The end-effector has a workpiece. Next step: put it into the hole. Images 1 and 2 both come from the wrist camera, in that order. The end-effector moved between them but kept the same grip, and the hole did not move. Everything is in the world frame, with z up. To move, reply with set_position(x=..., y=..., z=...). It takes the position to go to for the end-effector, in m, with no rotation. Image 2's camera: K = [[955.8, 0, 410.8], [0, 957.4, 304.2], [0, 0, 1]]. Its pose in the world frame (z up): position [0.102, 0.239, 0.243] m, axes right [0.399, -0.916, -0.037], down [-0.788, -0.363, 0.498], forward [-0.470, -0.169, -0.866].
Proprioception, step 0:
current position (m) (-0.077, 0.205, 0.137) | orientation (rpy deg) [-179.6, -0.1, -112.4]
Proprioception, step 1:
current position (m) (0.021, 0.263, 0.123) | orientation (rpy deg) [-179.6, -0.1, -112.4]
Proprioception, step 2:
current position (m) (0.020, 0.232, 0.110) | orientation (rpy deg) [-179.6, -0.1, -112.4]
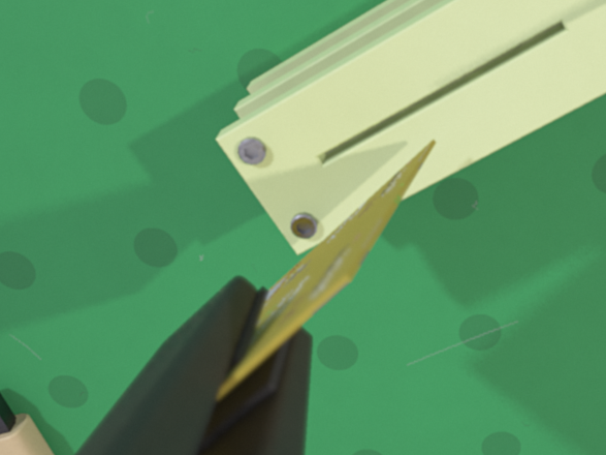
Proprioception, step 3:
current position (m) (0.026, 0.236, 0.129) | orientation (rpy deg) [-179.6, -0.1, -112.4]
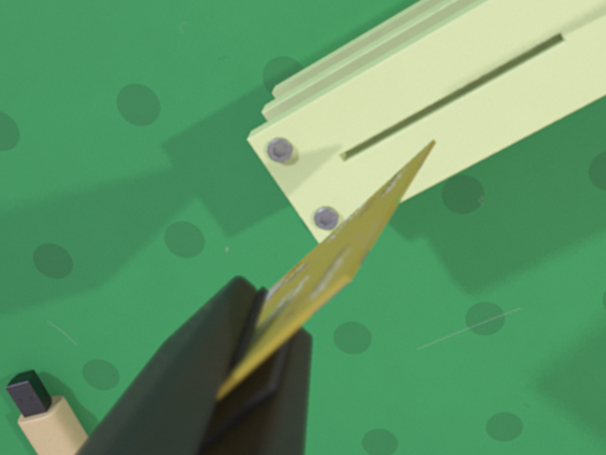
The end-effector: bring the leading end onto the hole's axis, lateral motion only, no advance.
set_position(x=0.051, y=0.223, z=0.129)

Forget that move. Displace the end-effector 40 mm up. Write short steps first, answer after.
Now at (0.026, 0.236, 0.129)
Move by (0.000, 0.000, 0.040)
x: 0.026 + 0.000 = 0.026
y: 0.236 + 0.000 = 0.236
z: 0.129 + 0.040 = 0.169
Final answer: set_position(x=0.026, y=0.236, z=0.169)

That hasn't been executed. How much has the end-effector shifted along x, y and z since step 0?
(0.103, 0.031, -0.008)
